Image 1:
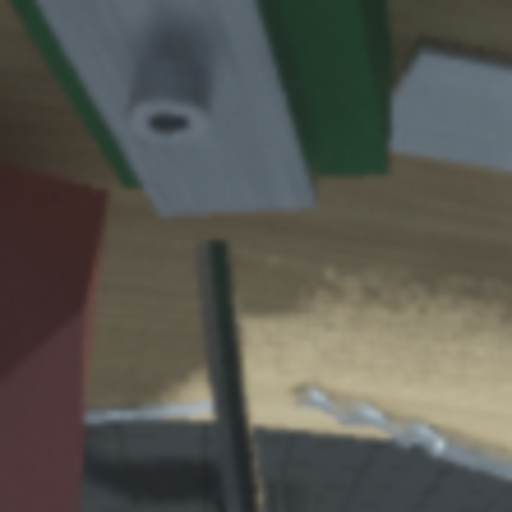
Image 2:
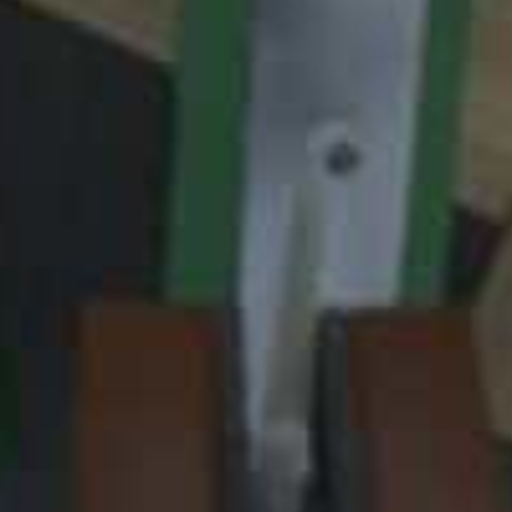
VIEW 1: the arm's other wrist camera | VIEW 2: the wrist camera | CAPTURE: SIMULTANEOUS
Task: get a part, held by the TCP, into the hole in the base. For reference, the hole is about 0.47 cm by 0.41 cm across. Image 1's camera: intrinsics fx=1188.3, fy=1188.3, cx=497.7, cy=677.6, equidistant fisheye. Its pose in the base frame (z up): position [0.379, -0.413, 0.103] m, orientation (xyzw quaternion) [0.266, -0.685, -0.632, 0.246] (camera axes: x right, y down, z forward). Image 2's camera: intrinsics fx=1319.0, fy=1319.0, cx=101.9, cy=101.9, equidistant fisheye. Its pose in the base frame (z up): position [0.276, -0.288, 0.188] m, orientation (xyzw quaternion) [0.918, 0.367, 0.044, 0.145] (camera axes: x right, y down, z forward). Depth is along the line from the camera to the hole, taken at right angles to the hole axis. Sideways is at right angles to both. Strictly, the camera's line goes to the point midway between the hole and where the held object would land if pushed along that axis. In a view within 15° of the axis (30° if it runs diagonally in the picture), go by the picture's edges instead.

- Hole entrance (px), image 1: (168, 124)
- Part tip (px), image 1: (212, 245)
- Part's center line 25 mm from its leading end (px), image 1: (240, 477)
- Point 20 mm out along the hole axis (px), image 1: (150, 294)
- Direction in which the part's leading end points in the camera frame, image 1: [-0.16, -0.99, 0.03]
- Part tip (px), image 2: (312, 184)
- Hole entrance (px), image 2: (342, 160)
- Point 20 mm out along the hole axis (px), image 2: (368, 222)
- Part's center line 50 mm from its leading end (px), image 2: (288, 381)
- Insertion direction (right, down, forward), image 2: [0.03, -0.30, 0.95]
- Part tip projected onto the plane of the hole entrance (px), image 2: (298, 143)
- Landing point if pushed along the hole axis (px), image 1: (223, 130)
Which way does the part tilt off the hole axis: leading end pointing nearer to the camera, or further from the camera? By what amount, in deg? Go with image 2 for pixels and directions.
Further, 6 degrees
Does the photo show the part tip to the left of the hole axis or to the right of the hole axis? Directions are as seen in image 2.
Left
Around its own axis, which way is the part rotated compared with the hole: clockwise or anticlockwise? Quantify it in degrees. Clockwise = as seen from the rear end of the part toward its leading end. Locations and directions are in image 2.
Unclear from this view: somewhere between 21 degrees clockwise and 18 degrees anticlockwise. A closer look or another angle would help.
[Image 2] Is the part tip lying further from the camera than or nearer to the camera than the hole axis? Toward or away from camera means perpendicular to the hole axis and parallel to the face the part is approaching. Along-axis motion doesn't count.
Nearer
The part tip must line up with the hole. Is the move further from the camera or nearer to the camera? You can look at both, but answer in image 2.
Further
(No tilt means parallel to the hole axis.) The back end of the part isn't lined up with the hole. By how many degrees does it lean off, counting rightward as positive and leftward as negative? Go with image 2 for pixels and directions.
-7°
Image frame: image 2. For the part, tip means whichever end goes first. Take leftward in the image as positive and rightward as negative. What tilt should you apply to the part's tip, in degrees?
7°
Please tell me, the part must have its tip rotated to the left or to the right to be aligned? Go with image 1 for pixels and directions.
To the right.
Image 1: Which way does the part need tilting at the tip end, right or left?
Right
